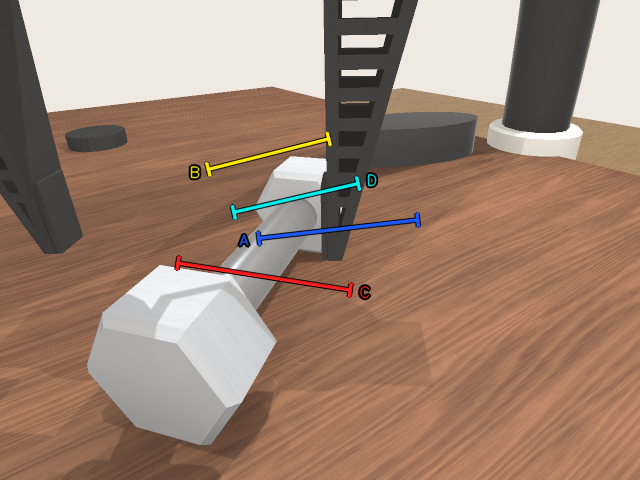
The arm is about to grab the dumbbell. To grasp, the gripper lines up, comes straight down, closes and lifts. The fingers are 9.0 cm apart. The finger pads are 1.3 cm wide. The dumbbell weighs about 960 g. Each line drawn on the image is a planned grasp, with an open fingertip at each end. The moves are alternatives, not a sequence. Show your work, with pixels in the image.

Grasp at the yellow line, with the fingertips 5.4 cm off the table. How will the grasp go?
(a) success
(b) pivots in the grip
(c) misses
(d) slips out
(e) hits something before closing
Open fingertips: (208, 169) and (328, 138)
Way in: clear.
Between the pads: nothing. They close 0.4 cm short of it.
Answer: c

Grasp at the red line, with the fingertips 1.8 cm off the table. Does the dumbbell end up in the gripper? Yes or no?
Open fingertips: (177, 263) and (350, 290)
Way in: clear.
The fingers overlap it by 1.9 cm from their tips.
Width at the pads: 2.3 cm
Once gripped, the pads press on it head-on.
Weight: about 960 g
Center of mass: (262, 257), 0.5 cm horizontally from the middle of where it's gripped
The pads can hold that.
Answer: Yes
